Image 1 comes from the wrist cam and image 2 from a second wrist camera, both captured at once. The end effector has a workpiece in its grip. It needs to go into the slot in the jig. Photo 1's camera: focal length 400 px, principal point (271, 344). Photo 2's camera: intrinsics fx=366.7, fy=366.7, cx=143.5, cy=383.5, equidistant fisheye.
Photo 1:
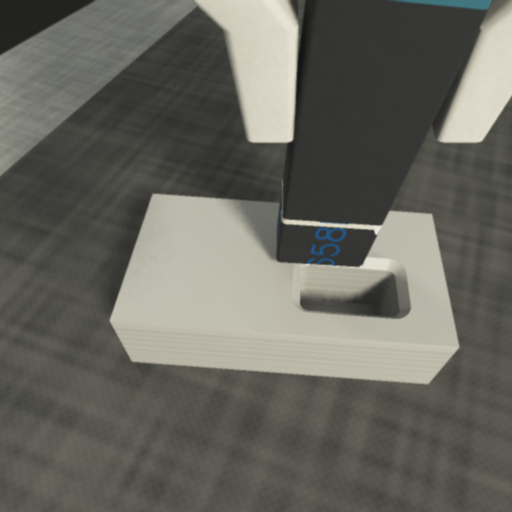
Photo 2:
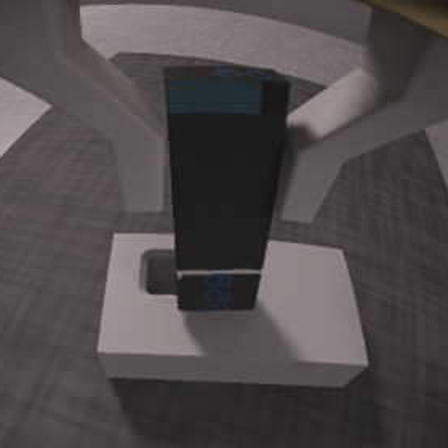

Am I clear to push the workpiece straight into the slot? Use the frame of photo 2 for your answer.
Not yet. Tilt the workpiece's back end 4° right and 8° to the near side, pivoting on its bottom. Roll it 3° clockwise, as seen from its back end. Move the workpiece 9 mm left and 9 mm to the far side. Then push it straight in.

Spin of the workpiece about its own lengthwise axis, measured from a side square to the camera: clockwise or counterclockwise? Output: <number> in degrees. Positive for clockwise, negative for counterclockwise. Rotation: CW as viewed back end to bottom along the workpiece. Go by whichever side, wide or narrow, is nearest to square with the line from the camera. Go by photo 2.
-9
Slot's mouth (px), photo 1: (350, 284)
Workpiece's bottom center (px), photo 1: (319, 245)
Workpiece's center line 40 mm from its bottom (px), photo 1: (366, 83)
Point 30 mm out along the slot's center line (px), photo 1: (385, 172)
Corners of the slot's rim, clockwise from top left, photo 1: (302, 258), (397, 265), (403, 312), (300, 304)
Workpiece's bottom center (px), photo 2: (214, 294)
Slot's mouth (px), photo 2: (186, 272)
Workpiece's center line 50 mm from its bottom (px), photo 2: (223, 119)
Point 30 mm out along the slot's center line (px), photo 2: (190, 195)
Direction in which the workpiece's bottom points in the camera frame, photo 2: [0.10, 0.48, 0.87]
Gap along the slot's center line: 3 mm
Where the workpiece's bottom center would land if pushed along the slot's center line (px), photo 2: (213, 300)
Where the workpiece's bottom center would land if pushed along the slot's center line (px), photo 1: (317, 252)
